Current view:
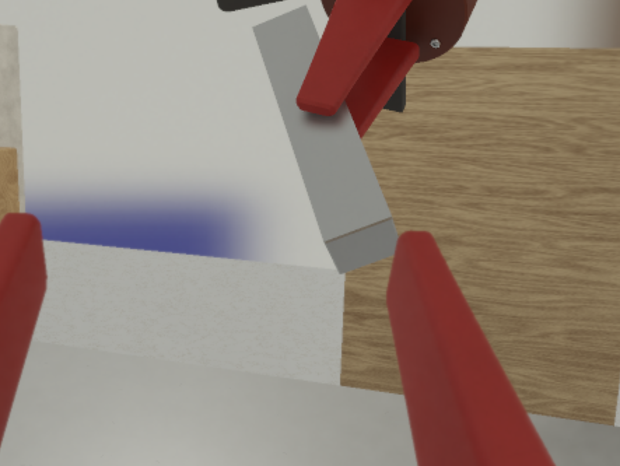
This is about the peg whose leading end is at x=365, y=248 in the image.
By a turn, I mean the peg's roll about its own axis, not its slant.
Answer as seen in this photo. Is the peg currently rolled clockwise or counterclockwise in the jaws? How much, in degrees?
10 degrees counterclockwise
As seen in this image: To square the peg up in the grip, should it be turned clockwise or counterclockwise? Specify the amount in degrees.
10 degrees clockwise
